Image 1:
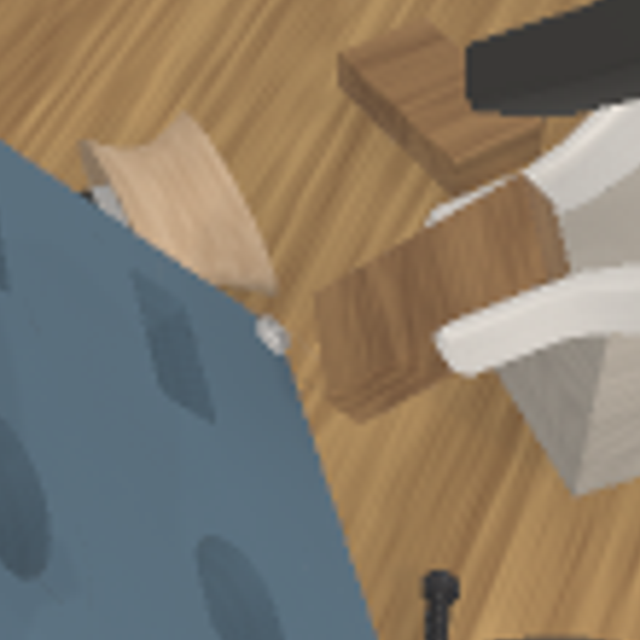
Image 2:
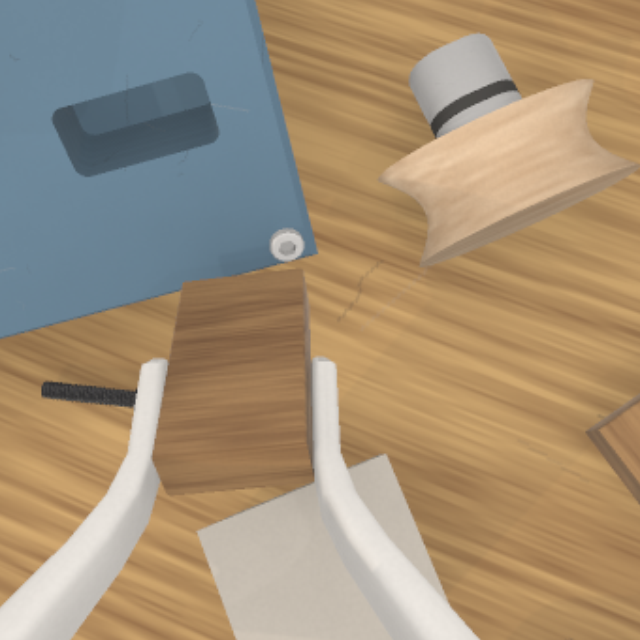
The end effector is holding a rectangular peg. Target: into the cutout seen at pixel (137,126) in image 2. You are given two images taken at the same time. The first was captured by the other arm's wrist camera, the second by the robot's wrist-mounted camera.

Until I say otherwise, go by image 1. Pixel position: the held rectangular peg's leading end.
(336, 358)
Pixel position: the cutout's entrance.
(173, 345)
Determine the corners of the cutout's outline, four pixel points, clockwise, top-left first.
(128, 265), (184, 301), (218, 428), (161, 393)
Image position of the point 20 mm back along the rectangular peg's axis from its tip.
(438, 301)
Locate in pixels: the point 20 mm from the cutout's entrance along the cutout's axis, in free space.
(276, 268)
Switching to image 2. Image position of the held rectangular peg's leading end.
(246, 295)
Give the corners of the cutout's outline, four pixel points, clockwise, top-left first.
(47, 111), (200, 69), (222, 140), (79, 179)
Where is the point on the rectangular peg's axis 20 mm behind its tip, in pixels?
(241, 370)
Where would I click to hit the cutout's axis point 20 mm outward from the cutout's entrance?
(134, 184)
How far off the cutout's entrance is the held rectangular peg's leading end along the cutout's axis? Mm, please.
9 mm
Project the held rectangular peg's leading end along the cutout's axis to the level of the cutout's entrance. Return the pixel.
(242, 268)
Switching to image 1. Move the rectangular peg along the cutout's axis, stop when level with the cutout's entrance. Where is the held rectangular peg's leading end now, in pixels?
(294, 388)
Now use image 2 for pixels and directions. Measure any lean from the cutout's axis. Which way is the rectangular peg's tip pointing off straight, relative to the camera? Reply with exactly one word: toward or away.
toward
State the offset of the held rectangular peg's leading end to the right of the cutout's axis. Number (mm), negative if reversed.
17
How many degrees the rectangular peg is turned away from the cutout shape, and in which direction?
4° clockwise
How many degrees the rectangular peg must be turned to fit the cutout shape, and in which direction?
4° counterclockwise
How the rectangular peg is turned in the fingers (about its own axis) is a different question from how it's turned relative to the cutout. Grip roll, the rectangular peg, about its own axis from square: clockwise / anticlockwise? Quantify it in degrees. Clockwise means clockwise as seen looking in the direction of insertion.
8 degrees anticlockwise
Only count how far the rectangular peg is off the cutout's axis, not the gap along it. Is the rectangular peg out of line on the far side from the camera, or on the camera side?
On the far side from the camera, 30 mm.
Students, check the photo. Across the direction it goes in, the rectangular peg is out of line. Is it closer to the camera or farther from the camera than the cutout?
Farther
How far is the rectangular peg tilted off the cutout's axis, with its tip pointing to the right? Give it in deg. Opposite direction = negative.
8
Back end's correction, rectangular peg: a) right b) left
a
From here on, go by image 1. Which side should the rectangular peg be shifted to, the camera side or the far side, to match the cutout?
The camera side, 30 mm.
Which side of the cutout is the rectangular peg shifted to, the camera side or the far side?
The far side, 30 mm.
